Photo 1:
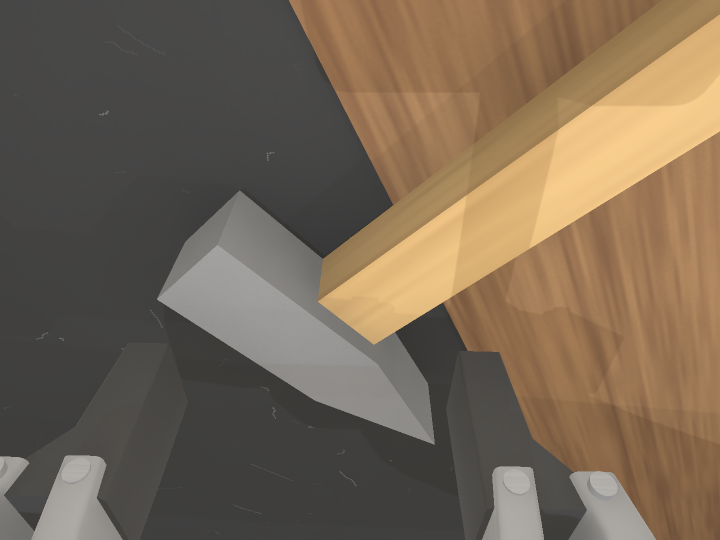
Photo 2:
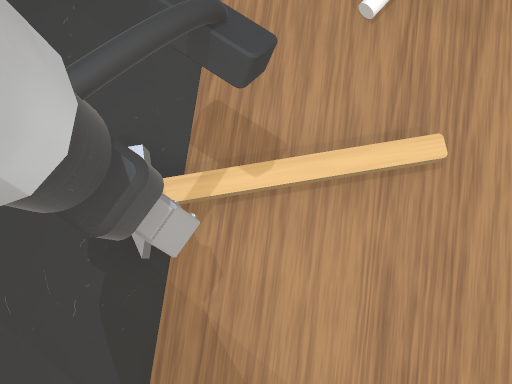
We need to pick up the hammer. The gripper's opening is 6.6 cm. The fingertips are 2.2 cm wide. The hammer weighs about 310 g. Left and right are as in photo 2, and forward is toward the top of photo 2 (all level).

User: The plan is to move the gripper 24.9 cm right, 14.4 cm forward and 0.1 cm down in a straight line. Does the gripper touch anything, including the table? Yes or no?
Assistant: No
